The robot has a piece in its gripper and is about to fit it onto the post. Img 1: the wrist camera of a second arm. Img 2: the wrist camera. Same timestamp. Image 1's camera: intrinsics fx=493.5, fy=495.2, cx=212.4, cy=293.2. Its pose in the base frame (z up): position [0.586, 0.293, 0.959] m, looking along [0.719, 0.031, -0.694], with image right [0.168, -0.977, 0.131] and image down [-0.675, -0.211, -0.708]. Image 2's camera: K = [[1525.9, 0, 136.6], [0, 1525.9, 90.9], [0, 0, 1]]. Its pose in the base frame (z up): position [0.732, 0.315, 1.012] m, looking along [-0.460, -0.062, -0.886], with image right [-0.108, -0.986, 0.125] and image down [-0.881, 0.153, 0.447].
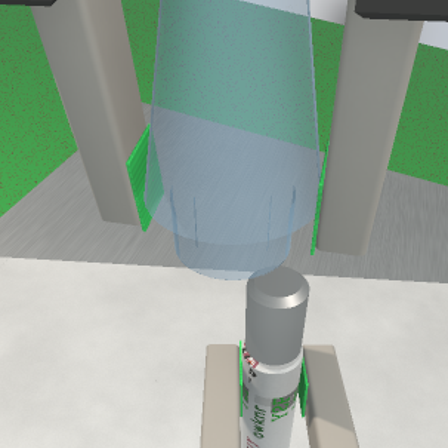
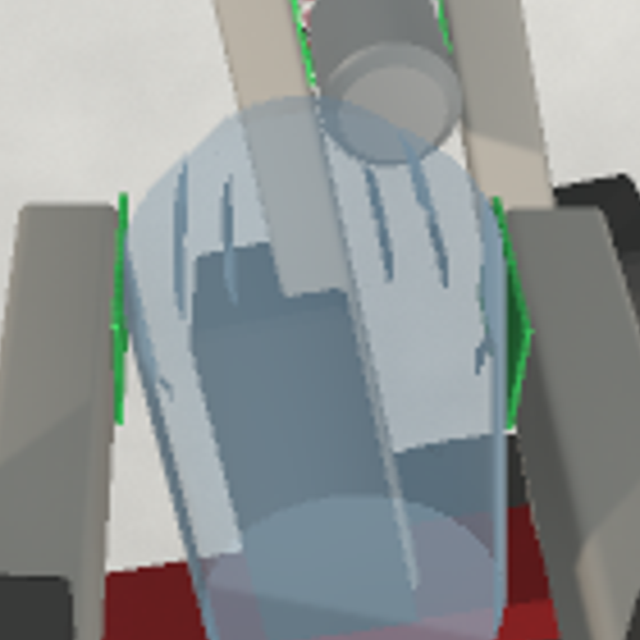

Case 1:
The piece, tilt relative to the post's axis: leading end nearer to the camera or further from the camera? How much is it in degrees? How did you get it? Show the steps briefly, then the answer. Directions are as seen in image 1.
Leading end at (232, 243)
30 mm back along its center line: (233, 81)
If it were straight, that would be at (231, 81)
The difference has a component of 0.2 px nearer to the camera
At about 2.51 px/mm, that's 0.2 / 2.51 = 0.1 mm
Its rear end leans asin(0.1 / 30) = 0° that way
Final answer: 0°
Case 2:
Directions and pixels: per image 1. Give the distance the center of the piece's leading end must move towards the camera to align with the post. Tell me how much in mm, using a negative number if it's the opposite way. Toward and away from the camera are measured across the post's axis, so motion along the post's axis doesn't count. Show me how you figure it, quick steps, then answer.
Image 1: leading end at (232, 243), post at (278, 280)
Image 2: leading end at (300, 204), post at (392, 114)
Let g be the gap along the axis, d the offset away from image 1's camera, and s the offset to the right in image 1
s ≈ -9.4 mm
In image 1 it looks 6.5 mm out along the axis: 0.75 g + 0.66 d + 0.04 s = 6.5
In image 2 it looks 5.9 mm out along the axis: 0.49 g - 0.87 d + 0.08 s = 5.9
Solving: g = 10.6 mm, d = -1.7 mm
Final answer: -1.7
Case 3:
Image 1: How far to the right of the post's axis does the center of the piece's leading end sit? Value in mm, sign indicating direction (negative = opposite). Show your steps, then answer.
Leading end at (232, 243), post at (278, 280)
Gap along the axis ≈ 10.6 mm
Pushed straight on, it lands at (232, 284)
Its miss has a component of 45.8 px to the left
Scale that way ≈ 4.88 px/mm
Offset = 45.8 / 4.88 = 9.4 mm
Final answer: -9.4
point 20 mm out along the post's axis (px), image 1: (285, 196)
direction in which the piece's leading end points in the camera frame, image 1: [0.02, 0.73, 0.68]
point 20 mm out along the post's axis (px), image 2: (421, 233)
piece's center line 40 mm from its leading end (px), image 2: (343, 539)
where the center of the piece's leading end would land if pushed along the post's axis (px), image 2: (293, 144)
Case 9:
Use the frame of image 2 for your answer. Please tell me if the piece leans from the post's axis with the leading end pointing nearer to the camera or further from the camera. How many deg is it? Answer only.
0°
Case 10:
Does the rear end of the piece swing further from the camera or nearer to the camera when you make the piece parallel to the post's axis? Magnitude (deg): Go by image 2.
0°
